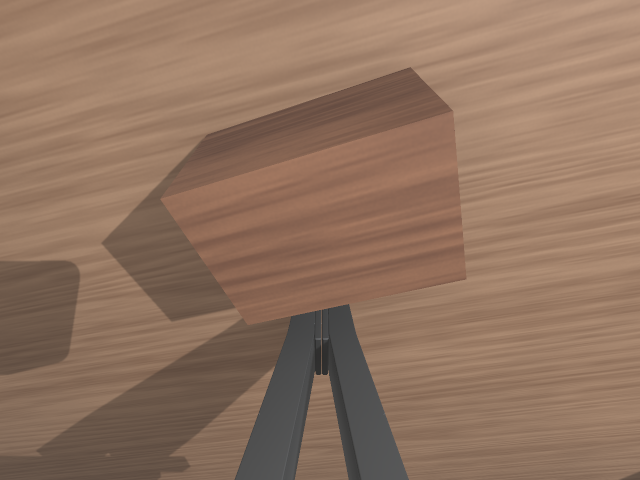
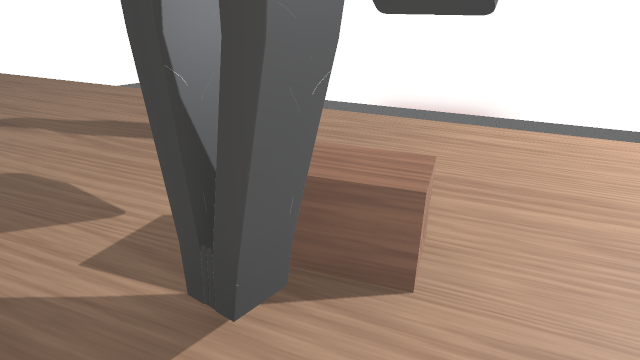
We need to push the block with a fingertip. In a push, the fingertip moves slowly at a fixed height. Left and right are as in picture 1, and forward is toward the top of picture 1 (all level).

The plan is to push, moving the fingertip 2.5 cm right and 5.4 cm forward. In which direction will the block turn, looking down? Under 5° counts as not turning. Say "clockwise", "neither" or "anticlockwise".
anticlockwise

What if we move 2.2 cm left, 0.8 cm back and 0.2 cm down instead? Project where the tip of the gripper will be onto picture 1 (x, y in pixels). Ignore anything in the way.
(270, 324)

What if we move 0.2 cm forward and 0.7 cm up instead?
(321, 326)
